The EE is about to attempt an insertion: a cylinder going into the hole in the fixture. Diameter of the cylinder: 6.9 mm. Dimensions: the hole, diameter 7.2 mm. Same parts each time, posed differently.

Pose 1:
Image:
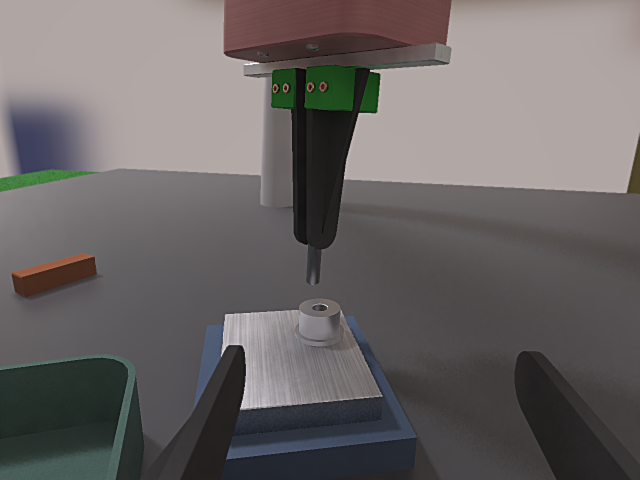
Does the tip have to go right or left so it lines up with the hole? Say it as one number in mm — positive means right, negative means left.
3.6
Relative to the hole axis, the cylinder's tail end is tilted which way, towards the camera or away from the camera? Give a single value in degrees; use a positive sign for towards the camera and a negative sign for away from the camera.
-2
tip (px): (312, 283)
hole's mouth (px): (319, 307)

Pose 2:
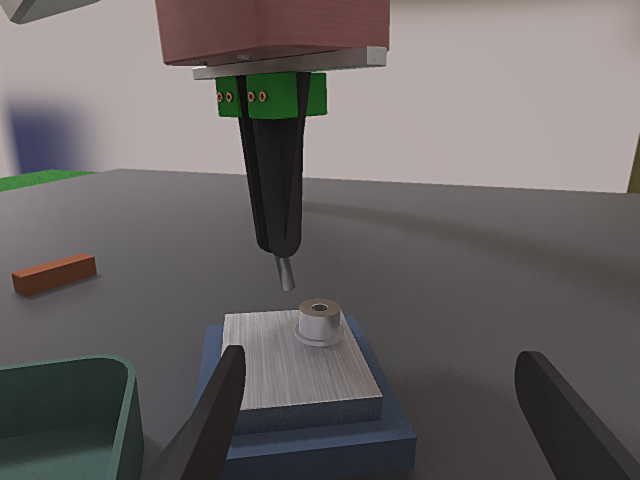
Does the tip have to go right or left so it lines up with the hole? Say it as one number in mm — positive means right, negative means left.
14.9
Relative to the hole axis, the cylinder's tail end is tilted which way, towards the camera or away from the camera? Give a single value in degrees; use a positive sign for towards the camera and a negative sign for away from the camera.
4
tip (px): (289, 288)
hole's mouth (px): (319, 307)

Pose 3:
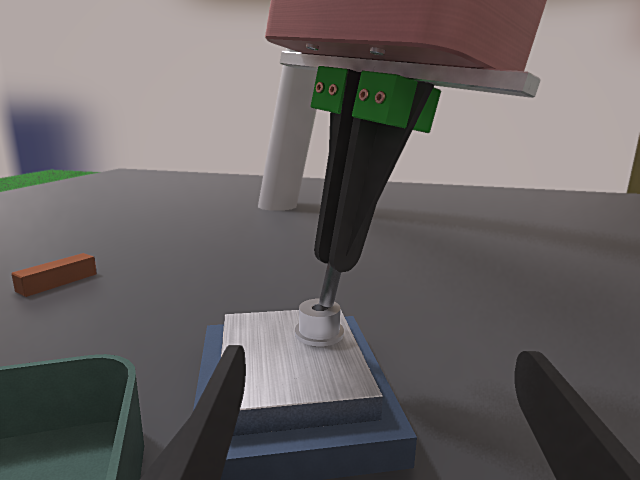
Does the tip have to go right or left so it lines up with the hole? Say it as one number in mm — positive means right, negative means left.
-2.8
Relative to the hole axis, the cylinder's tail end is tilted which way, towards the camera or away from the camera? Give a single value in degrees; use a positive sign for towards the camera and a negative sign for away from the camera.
0
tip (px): (325, 305)
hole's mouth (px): (319, 307)

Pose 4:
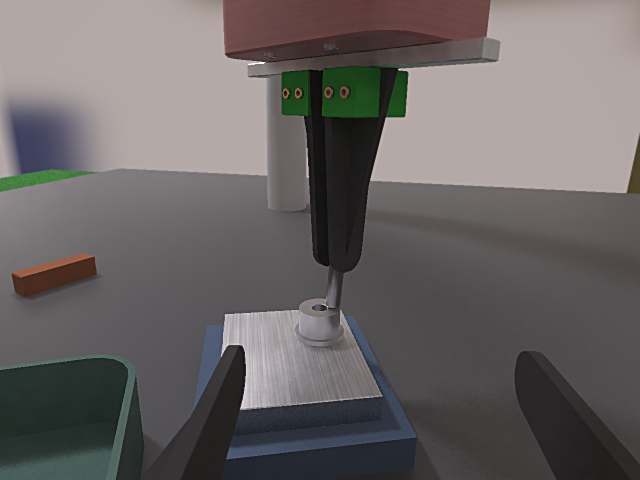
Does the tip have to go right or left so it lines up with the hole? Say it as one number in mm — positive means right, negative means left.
-5.9
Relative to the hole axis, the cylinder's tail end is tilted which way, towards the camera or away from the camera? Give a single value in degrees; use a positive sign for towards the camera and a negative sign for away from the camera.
4
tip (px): (332, 305)
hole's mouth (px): (319, 307)

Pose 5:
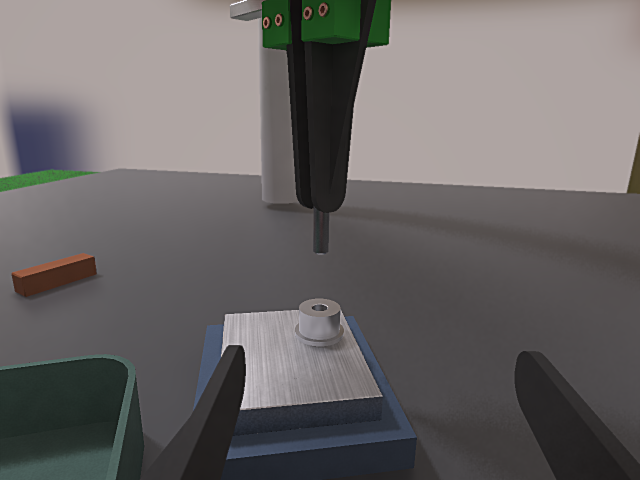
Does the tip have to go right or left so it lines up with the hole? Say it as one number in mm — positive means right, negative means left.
0.0
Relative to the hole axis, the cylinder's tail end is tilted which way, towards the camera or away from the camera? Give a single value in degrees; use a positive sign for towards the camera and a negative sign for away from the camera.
0
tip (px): (320, 252)
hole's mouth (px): (319, 307)

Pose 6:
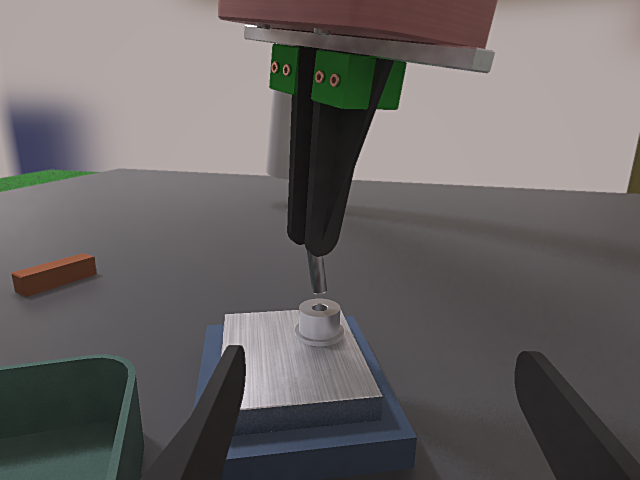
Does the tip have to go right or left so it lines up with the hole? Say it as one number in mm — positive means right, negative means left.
0.1
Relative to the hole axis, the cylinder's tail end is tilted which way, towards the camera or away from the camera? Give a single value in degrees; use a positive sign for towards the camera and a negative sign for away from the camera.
-9
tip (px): (319, 292)
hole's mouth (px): (319, 307)

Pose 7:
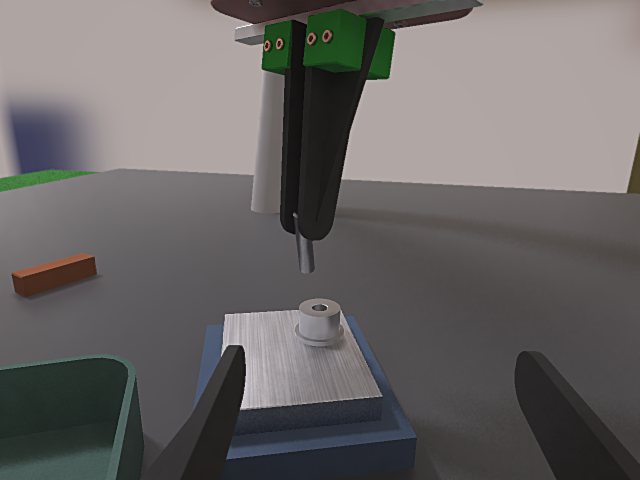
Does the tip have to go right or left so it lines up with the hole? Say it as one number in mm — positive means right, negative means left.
5.9
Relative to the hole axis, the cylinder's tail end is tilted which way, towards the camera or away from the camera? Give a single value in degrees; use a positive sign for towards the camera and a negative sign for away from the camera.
22
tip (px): (307, 269)
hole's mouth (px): (319, 307)

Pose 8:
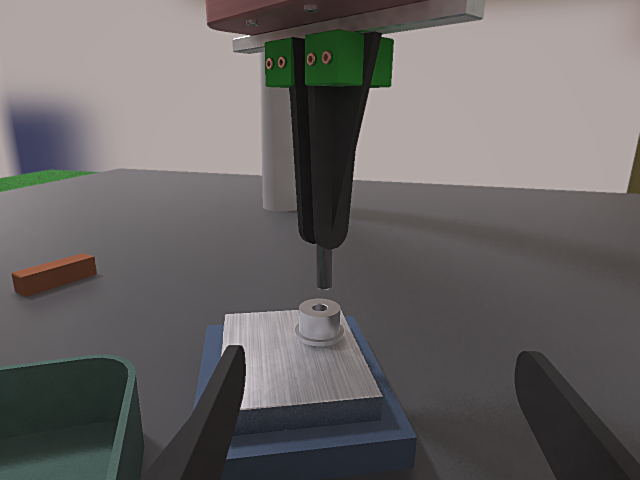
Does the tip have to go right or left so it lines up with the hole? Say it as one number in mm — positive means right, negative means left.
-1.9
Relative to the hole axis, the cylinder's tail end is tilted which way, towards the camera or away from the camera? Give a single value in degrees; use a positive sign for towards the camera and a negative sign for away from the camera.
-3
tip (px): (324, 287)
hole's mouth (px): (319, 307)
